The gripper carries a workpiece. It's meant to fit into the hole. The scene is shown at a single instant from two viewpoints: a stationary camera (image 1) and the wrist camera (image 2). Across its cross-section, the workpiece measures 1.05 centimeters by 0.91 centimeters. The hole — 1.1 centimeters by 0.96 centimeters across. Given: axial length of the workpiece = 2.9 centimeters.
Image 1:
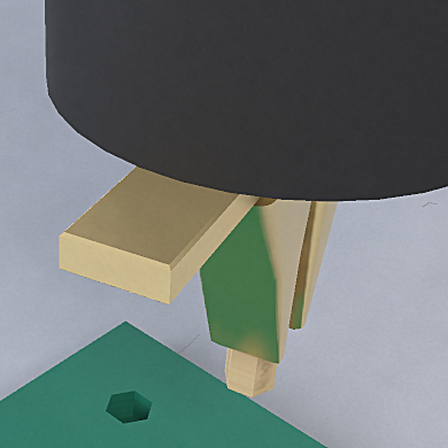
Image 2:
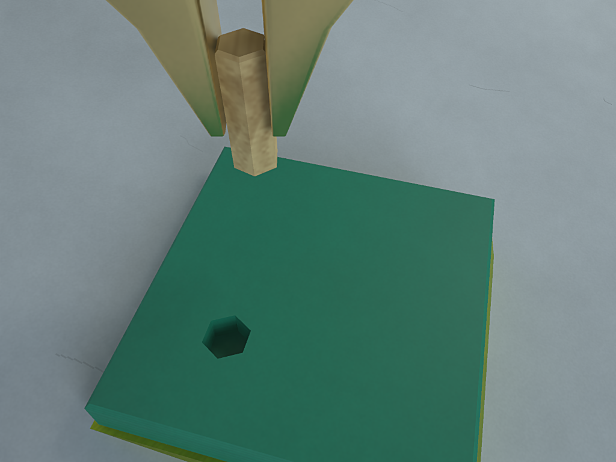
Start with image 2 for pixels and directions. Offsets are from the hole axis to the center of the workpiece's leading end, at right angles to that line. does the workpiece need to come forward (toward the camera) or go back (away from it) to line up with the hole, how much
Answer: forward, 27 mm

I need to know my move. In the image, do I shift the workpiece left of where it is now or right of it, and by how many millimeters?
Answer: Left of it, 12 mm

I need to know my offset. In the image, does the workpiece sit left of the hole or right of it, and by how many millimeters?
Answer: Right of it, 12 mm

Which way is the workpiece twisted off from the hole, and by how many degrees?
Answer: Counterclockwise, 14.9°

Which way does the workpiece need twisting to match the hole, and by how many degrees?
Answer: Clockwise, 14.9°
